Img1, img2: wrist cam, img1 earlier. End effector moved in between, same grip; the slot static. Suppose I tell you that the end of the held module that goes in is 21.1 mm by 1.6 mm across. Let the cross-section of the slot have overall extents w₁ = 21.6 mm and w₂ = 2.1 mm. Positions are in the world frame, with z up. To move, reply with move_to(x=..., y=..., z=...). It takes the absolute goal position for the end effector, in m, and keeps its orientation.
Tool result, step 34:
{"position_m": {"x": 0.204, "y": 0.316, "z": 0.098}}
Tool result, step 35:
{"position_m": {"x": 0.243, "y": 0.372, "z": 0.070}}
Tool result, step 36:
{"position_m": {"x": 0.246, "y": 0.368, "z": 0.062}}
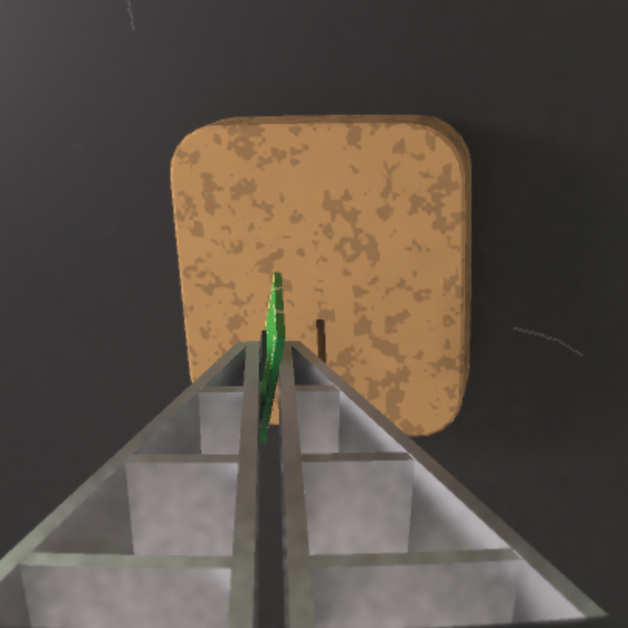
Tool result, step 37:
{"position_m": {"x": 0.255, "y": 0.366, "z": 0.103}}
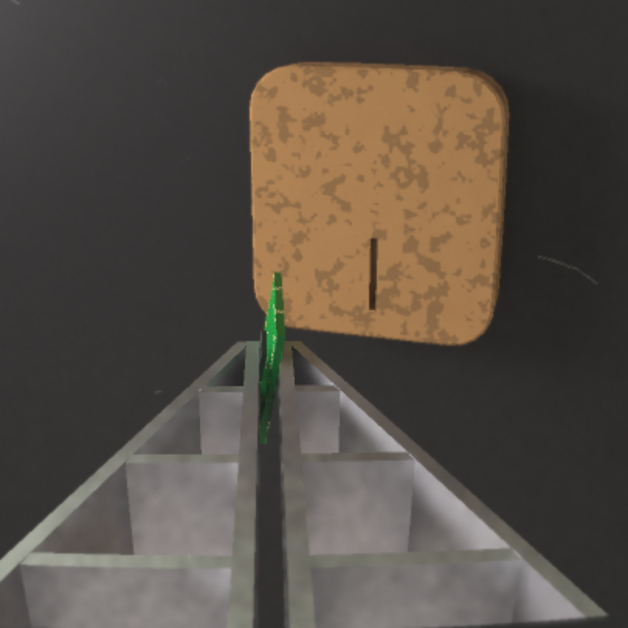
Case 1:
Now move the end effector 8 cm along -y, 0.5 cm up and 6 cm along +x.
move_to(x=0.315, y=0.286, z=0.108)

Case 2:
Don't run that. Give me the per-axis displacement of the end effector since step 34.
{"x": 0.051, "y": 0.050, "z": 0.005}
